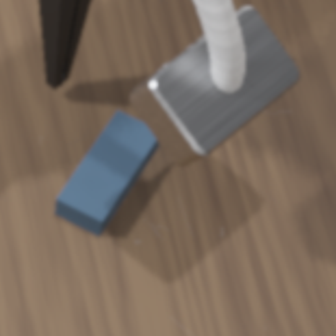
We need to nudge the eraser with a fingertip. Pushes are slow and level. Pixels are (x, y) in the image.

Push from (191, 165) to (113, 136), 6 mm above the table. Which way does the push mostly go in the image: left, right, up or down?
left

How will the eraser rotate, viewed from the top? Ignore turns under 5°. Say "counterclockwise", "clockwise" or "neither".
counterclockwise
